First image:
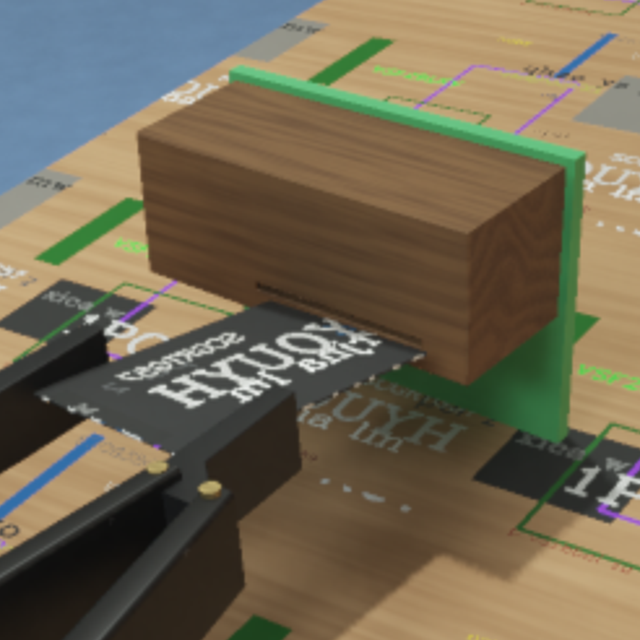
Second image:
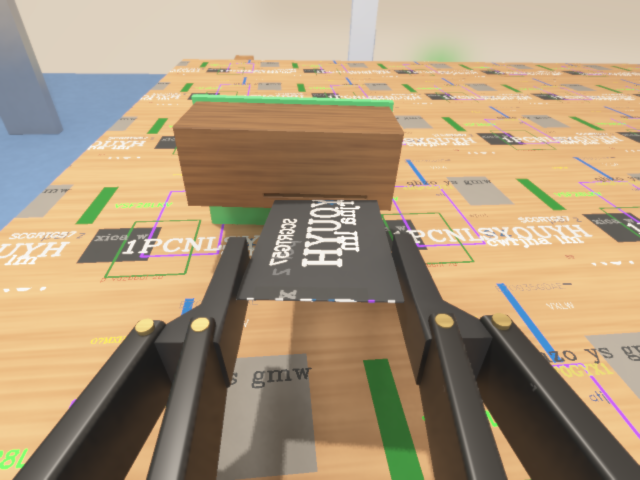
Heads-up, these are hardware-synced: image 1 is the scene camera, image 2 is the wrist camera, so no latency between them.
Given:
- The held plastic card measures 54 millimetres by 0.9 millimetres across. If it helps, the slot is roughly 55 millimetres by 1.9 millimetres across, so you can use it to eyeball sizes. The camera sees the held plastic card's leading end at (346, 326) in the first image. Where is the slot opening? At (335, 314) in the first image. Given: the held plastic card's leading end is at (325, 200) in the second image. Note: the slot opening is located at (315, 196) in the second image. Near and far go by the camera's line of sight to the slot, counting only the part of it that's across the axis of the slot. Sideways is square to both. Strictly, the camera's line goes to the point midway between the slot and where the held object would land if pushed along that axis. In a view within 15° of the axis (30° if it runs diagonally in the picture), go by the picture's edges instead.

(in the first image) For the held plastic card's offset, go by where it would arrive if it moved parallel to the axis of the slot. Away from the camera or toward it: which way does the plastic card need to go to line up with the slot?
away
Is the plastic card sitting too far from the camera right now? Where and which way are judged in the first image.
No
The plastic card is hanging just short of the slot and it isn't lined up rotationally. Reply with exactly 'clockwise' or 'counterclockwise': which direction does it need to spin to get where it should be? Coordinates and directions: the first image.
clockwise
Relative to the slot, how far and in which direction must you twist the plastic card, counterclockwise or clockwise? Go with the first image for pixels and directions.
Twist it 3° clockwise.
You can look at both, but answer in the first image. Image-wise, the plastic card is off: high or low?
Low
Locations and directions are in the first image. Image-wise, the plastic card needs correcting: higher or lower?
Higher
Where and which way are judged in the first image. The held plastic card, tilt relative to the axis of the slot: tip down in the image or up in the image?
down
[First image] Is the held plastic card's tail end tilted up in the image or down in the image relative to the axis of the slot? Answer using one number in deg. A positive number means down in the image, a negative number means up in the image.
-8
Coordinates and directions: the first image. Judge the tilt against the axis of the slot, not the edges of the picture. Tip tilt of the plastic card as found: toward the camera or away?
As found, the tip is tilted 3° away from the camera.
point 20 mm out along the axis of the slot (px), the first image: (288, 345)
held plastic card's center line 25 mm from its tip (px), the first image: (282, 352)
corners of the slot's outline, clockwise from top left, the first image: (257, 283), (418, 340), (418, 346), (257, 289)
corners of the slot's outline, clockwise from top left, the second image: (264, 193), (365, 196), (365, 199), (264, 196)
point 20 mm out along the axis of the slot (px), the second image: (315, 216)
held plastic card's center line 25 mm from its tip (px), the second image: (323, 220)
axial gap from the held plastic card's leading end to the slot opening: 3 mm
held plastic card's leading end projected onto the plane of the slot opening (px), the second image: (325, 198)
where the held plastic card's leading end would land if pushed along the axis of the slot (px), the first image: (351, 322)
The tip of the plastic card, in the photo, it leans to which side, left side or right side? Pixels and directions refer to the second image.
right
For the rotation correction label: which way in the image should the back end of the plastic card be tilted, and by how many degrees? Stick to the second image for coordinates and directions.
Right, 3°
